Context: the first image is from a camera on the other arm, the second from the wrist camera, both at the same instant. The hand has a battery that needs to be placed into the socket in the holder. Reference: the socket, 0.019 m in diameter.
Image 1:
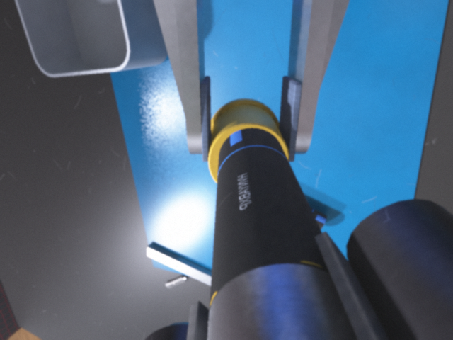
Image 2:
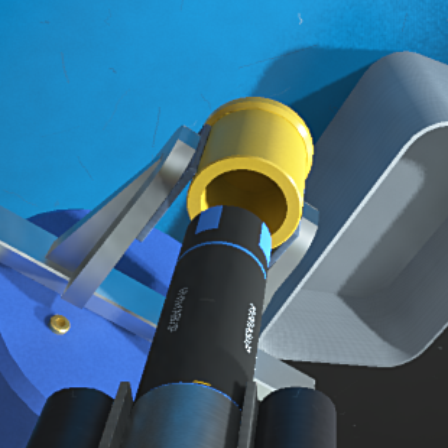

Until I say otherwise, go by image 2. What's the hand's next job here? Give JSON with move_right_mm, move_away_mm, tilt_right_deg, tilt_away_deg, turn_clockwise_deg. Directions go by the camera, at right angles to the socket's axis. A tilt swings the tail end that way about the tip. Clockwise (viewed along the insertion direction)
{"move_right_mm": 1.8, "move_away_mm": -4.3, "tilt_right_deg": 0, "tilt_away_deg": 0, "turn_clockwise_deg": 0}
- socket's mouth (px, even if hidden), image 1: x=248, y=162
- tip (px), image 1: x=250, y=158
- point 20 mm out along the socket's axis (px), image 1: x=254, y=195
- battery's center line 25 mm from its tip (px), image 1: x=259, y=206
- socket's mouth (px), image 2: x=244, y=206
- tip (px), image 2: x=228, y=240
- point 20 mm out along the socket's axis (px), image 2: x=233, y=260
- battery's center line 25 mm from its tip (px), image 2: x=211, y=317
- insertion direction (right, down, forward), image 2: [-0.01, -0.48, 0.88]
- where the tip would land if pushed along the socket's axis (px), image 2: x=232, y=221
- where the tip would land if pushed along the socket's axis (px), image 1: x=249, y=148
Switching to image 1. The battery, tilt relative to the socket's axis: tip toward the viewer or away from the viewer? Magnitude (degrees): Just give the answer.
0°
